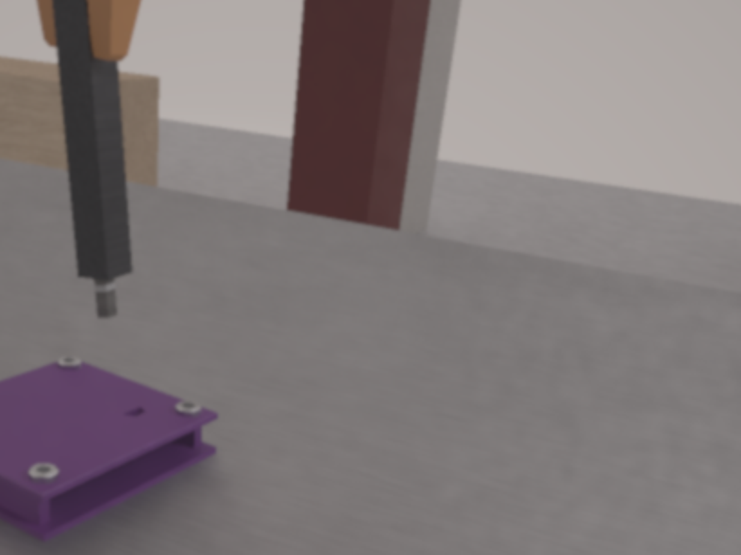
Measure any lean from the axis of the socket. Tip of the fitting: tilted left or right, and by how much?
Right by 4°

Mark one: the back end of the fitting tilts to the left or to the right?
left

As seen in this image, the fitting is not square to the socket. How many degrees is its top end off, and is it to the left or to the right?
4 degrees, to the left

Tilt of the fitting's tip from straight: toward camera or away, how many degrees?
Toward, 4°

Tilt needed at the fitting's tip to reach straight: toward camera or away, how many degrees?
Away, 4°

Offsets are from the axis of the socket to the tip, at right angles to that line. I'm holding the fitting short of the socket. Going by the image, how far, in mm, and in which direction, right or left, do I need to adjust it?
6.6 mm, right

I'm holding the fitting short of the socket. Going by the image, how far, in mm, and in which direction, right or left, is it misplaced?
6.6 mm, left
